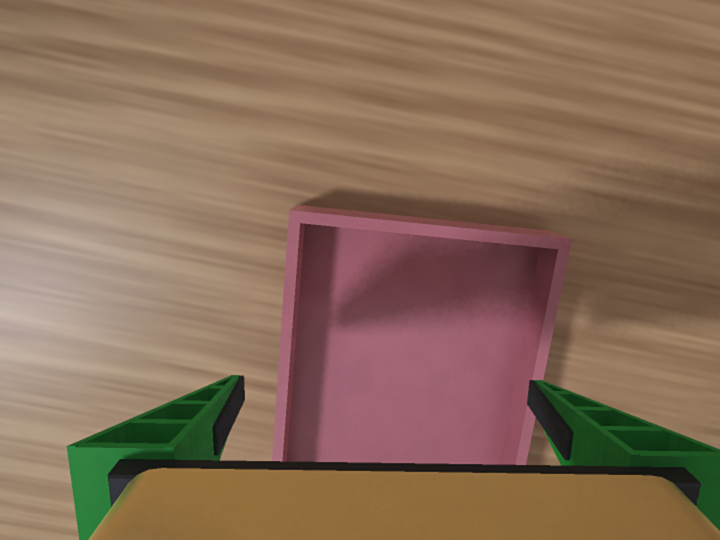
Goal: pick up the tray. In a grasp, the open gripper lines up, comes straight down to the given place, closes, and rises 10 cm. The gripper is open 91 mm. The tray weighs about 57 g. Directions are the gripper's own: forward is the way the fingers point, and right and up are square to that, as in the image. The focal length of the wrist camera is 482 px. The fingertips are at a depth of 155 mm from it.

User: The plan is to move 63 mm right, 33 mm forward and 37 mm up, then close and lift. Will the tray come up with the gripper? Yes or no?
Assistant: Yes

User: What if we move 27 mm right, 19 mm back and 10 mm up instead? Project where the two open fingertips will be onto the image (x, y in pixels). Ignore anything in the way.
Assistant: (325, 389) and (650, 394)

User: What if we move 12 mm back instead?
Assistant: (235, 406) and (541, 411)
